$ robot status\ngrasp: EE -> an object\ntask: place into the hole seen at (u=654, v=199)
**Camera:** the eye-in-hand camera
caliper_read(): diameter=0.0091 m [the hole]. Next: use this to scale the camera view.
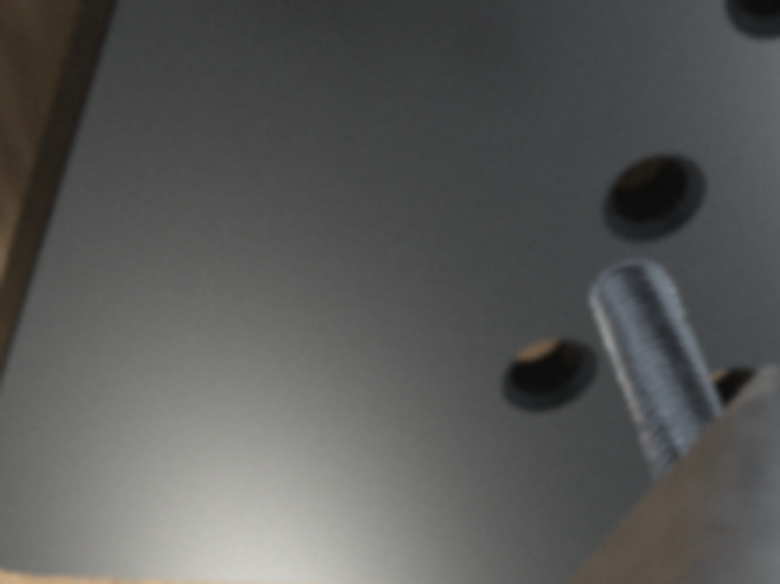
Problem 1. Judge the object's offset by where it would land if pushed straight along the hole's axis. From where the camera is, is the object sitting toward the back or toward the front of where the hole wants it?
front

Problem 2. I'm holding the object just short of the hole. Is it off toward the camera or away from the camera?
It's off toward the camera.

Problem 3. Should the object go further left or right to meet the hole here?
right

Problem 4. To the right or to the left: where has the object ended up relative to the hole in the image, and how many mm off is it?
To the left, 6.6 mm

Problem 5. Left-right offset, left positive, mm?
6.6 mm

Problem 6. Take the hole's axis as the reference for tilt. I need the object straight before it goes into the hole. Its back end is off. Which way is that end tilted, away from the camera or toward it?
Toward the camera.

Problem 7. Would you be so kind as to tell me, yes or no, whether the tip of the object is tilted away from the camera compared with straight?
Yes

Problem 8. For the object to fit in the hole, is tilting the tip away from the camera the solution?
No

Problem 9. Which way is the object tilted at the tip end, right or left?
Right
